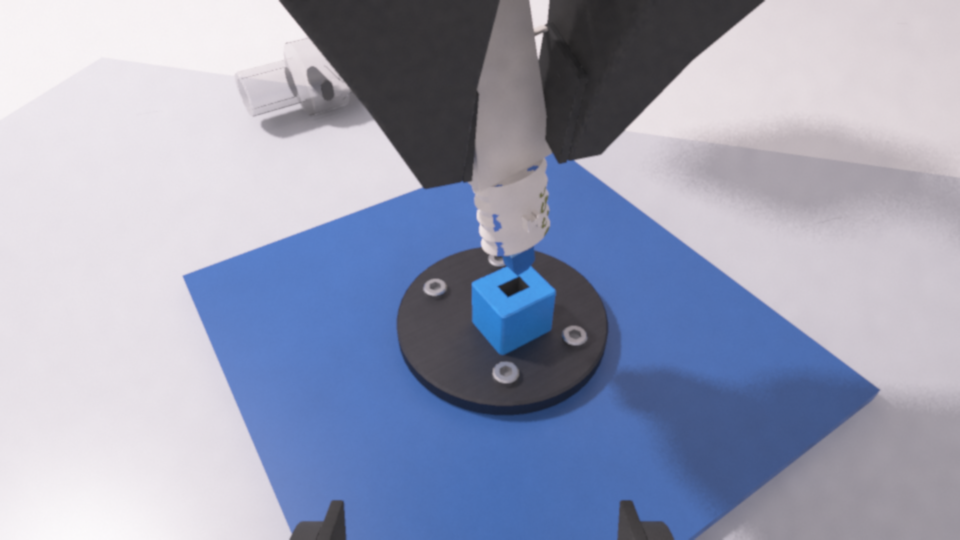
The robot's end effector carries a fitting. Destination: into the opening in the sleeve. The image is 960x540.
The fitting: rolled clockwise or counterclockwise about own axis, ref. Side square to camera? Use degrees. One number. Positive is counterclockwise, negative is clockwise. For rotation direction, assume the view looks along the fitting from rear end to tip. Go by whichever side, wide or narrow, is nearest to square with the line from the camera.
+33

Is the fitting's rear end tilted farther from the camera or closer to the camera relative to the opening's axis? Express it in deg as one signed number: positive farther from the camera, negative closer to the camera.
-3

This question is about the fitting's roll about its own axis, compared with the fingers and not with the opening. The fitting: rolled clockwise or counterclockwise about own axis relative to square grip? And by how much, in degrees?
counterclockwise, 16°

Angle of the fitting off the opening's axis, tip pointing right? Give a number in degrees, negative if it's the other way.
+7

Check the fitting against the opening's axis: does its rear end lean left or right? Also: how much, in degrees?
left, 7°

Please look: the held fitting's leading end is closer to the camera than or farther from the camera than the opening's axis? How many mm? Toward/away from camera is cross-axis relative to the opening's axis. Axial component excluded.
closer, 4.5 mm

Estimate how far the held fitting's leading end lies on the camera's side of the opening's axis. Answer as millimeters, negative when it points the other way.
+4.5

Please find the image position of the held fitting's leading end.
(520, 270)

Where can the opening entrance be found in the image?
(513, 286)

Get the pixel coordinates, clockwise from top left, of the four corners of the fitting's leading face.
(512, 271), (522, 264), (528, 269), (517, 276)

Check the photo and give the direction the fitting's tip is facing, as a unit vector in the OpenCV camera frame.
[0.12, 0.69, 0.72]

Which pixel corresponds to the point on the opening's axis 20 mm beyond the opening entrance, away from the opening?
(517, 221)

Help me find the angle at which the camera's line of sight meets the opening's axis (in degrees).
45°

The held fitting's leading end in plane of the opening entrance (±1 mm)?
no

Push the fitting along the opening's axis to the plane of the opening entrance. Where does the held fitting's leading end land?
(518, 300)

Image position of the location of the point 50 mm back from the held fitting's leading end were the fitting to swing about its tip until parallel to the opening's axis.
(534, 51)
